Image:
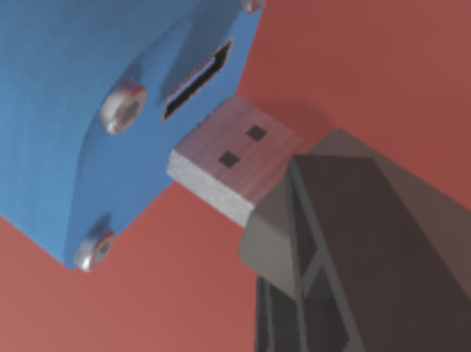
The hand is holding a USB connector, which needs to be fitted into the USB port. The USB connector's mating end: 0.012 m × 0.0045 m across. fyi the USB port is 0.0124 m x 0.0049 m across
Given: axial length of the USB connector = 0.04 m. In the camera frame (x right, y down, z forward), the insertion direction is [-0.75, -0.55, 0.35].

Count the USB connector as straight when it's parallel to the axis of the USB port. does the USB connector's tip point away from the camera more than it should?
yes
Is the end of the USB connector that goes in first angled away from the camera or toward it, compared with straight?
away
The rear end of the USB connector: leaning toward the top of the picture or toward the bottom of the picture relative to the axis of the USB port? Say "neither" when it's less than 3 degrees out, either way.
neither
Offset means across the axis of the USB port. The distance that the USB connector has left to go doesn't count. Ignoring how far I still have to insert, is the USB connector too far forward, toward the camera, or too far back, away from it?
It's too far forward.
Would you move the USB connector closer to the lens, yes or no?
No
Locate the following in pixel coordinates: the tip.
[199, 131]
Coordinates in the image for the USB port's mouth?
[197, 79]
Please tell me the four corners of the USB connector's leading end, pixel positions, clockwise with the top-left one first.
[169, 148], [233, 91], [226, 116], [164, 173]
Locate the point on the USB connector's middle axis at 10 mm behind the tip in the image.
[270, 180]
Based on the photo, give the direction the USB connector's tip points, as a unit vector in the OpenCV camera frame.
[-0.75, -0.54, 0.40]
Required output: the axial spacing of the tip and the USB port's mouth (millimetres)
4.7
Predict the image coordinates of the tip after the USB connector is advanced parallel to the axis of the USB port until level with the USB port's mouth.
[166, 109]
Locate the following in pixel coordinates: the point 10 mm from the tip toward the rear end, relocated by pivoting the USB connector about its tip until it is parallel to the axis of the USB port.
[270, 181]
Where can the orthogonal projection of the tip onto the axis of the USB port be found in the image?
[229, 101]
